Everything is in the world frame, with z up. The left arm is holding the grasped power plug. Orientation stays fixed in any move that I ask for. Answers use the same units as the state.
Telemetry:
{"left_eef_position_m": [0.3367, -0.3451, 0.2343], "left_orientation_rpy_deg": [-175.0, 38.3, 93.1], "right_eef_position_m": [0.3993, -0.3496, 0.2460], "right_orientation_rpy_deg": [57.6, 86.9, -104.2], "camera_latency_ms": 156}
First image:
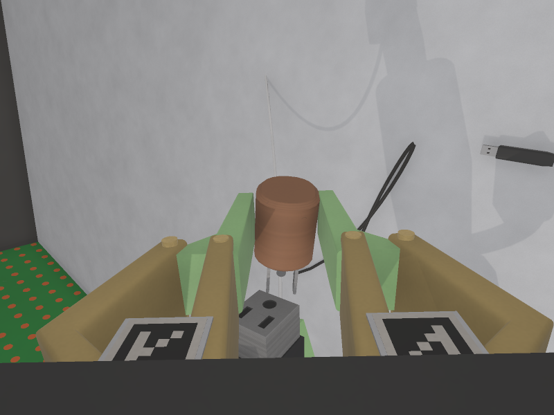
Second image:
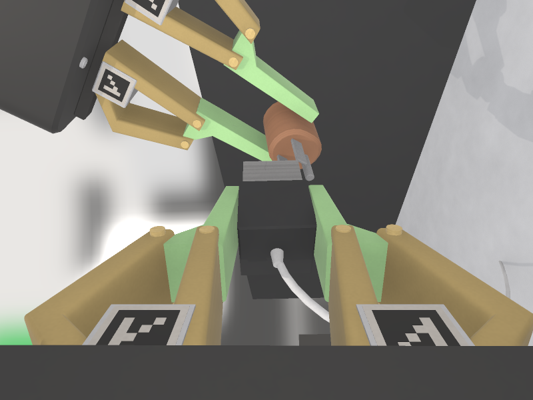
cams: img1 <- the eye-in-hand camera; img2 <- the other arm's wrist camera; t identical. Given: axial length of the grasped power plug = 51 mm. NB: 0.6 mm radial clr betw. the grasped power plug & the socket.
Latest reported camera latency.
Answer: 156 ms
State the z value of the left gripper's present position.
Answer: 0.2343 m
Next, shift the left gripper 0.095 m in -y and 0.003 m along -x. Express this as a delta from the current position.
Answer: [-0.0030, -0.0950, 0.0000]
